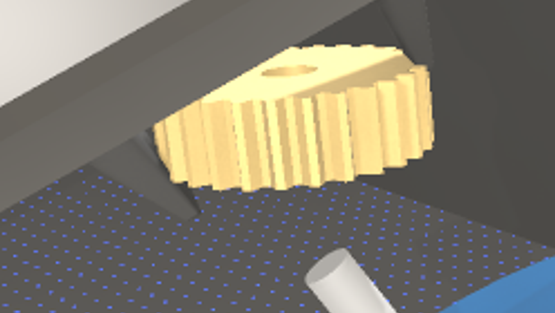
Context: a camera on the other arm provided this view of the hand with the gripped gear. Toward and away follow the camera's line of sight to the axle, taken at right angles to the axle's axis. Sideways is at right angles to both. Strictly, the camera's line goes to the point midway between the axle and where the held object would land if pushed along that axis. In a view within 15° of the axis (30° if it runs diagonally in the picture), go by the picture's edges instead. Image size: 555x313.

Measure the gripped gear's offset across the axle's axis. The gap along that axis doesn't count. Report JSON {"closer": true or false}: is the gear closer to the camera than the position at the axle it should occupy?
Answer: {"closer": true}

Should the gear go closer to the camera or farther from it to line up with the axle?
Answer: Farther

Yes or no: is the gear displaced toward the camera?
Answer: Yes

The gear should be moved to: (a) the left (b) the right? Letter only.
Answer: a

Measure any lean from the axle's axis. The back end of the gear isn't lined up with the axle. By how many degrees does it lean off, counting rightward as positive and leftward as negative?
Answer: +30°

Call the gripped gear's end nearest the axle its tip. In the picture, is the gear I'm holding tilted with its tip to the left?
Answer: Yes

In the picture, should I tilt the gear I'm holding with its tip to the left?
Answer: No
